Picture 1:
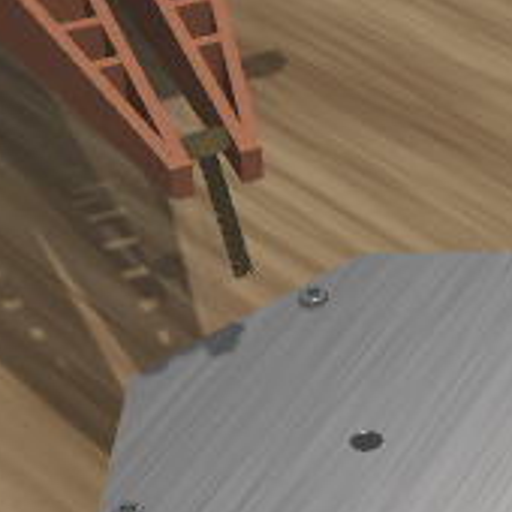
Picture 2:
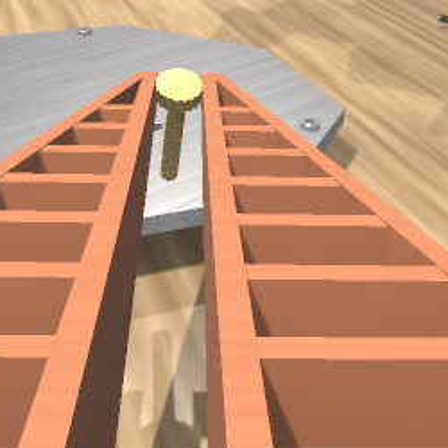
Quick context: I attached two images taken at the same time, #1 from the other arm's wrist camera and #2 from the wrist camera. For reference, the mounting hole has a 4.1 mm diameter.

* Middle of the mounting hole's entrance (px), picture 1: (366, 440)
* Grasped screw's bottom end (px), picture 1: (244, 274)
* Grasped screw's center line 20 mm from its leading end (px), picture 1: (201, 136)
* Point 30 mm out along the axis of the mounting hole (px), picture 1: (351, 247)
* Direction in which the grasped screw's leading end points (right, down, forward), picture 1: [0.24, 0.88, 0.40]
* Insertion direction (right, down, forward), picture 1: [0.02, 0.74, 0.67]
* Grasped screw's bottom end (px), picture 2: (168, 174)
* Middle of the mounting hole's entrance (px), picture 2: (152, 126)
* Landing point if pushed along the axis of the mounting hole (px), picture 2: (168, 211)
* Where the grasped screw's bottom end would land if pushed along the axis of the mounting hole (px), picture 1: (249, 315)

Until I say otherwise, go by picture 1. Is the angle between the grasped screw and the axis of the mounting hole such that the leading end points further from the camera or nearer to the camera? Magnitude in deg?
Nearer, 19°

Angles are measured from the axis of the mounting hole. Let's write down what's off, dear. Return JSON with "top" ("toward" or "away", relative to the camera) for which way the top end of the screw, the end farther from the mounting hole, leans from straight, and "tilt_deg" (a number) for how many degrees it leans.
{"top": "away", "tilt_deg": 19}

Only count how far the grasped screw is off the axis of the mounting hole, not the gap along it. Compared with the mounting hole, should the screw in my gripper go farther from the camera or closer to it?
It should go closer to the camera.

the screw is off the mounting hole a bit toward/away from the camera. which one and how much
away, 31.4 mm

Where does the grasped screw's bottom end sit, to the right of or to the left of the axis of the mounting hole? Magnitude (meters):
Left, 0.0143 m

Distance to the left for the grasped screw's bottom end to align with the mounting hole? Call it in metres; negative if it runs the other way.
-0.0143

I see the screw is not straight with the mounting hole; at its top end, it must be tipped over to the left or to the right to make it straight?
It must be tipped to the right.

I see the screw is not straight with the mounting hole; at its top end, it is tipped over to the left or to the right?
It is tipped to the left.

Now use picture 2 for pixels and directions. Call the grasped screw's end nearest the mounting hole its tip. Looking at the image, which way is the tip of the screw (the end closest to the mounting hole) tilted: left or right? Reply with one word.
left

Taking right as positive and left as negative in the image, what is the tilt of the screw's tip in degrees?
-4°

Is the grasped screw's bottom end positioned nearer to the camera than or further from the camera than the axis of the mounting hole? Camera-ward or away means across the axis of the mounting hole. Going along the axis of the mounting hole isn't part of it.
Nearer

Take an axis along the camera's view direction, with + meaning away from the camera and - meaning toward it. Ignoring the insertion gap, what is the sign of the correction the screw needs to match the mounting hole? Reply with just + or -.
+
